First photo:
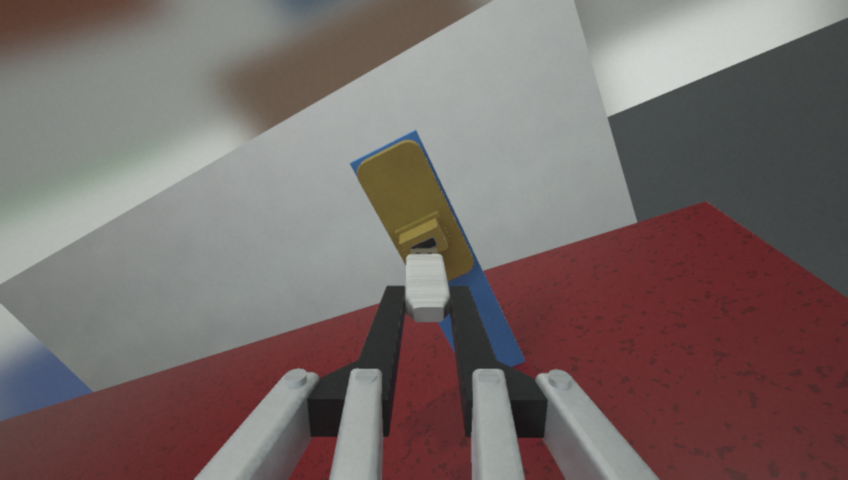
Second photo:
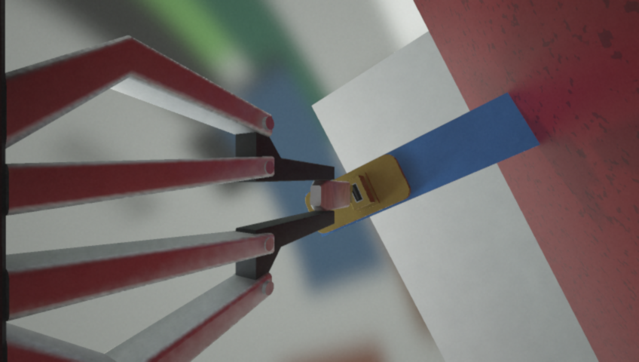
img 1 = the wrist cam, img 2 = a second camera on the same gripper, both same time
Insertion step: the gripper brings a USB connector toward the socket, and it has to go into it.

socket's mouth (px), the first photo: (424,246)
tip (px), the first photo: (423,252)
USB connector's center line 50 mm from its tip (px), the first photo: (428,309)
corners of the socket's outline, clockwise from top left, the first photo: (410,247), (433,237), (437,245), (415,255)
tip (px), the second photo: (349,193)
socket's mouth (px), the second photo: (356,192)
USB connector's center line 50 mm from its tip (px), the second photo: (318,195)
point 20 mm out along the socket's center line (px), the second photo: (347,193)
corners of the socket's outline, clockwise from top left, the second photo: (349,186), (355,183), (362,199), (356,202)
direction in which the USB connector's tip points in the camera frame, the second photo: [0.41, 0.04, 0.91]
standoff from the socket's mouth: 11 mm
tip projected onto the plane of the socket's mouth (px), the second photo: (354,193)
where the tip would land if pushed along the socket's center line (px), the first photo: (422,243)

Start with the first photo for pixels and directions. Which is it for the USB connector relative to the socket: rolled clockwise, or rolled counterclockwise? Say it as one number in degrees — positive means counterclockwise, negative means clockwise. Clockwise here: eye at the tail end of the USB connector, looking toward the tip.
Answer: -26

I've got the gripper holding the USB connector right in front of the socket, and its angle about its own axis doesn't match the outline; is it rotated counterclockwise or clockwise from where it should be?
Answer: It's rotated 26° clockwise from where it should be.

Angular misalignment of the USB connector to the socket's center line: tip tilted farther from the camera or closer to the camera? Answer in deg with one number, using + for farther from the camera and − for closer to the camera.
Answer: 0

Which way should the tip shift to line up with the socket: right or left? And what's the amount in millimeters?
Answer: 0 mm

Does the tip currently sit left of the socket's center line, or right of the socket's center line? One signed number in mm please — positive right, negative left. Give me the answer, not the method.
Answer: 0
